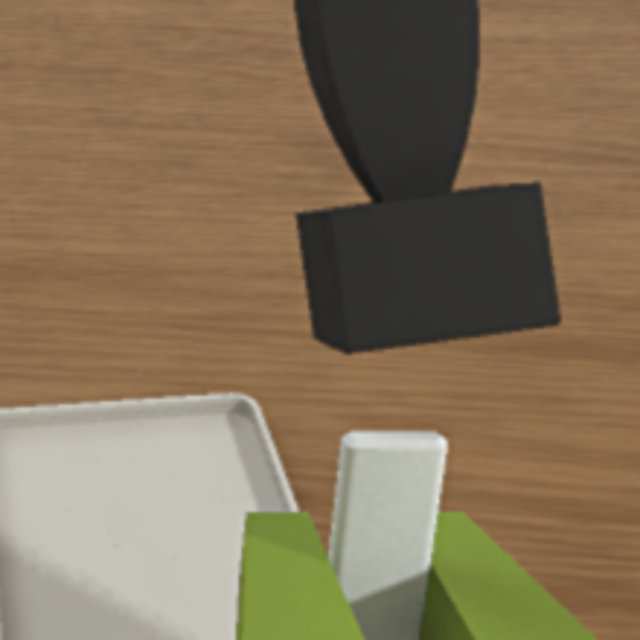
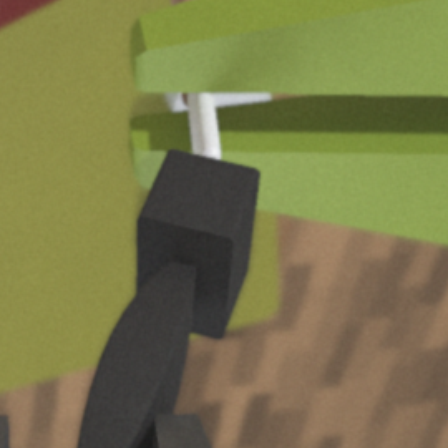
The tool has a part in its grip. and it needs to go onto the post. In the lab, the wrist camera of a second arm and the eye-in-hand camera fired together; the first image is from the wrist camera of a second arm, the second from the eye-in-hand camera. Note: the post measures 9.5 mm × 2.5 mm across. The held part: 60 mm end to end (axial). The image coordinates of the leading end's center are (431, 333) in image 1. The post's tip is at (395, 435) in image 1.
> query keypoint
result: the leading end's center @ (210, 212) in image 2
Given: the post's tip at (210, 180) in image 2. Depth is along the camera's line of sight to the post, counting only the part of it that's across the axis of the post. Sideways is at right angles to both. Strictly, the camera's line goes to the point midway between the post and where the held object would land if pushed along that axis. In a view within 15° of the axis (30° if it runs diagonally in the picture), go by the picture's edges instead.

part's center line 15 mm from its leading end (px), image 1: (406, 167)
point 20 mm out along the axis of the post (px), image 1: (421, 232)
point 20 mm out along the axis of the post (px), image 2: (222, 278)
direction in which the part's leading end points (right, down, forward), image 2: [0.32, -0.79, 0.53]
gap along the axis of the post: 9.9 mm
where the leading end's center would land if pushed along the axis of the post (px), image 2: (204, 165)
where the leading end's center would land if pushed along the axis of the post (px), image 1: (417, 430)

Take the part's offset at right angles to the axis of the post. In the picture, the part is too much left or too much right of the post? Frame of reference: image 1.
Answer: Too much right

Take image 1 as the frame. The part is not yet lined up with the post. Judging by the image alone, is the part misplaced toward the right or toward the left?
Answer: Toward the right

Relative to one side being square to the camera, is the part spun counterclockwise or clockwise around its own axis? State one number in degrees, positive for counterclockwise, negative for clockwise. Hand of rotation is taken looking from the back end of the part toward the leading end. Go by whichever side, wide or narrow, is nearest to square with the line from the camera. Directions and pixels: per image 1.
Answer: 17

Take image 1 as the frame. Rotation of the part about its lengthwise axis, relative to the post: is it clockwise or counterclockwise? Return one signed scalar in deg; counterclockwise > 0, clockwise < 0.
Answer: 0

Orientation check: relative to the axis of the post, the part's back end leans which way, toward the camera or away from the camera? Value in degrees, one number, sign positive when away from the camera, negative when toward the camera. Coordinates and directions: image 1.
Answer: 16

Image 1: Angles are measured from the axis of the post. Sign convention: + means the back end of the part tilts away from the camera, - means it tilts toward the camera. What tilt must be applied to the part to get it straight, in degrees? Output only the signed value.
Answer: -16

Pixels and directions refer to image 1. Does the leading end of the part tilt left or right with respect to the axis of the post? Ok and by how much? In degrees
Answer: 15 degrees right

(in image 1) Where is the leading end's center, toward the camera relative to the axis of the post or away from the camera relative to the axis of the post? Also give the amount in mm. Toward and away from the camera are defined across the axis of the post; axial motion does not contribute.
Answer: 1.7 mm away
